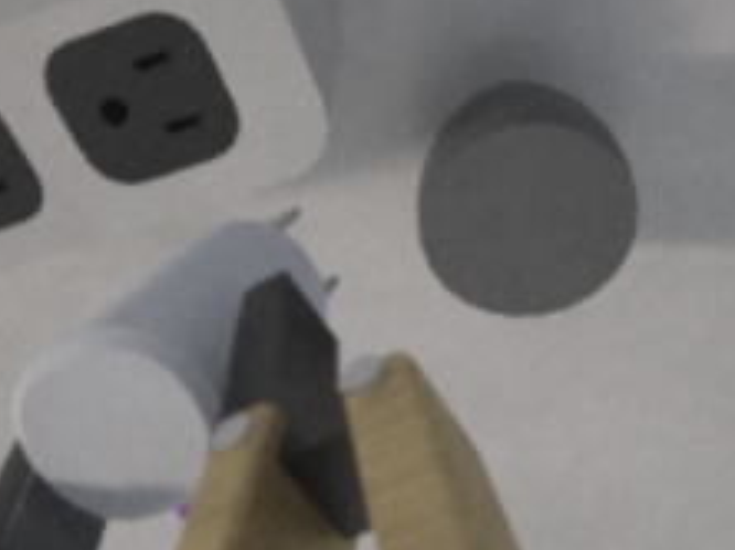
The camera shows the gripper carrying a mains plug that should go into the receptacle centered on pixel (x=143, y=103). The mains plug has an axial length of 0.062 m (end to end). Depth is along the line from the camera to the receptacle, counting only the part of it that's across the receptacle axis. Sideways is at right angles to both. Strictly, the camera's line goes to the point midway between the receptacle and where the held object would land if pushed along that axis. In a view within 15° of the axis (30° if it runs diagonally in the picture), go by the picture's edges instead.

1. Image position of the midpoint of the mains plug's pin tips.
(278, 263)
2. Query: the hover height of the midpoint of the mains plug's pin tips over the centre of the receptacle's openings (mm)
34 mm
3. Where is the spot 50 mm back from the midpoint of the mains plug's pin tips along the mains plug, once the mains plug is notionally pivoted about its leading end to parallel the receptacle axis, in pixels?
(240, 466)
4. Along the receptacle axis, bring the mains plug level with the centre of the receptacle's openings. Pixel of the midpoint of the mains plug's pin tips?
(296, 168)
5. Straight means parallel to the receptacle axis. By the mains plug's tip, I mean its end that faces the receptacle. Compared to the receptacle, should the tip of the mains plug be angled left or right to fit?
Left.
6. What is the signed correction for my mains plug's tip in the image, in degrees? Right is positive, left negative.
-15°
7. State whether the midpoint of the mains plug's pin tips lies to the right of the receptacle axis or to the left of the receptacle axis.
right
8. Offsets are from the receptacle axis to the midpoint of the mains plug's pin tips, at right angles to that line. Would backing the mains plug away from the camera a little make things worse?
Yes
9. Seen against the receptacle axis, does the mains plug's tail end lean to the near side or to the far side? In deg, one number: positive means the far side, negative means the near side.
-8
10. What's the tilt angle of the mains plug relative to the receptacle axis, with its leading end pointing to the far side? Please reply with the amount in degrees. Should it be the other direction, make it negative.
8
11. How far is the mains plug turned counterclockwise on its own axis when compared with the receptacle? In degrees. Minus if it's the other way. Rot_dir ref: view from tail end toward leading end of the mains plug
10
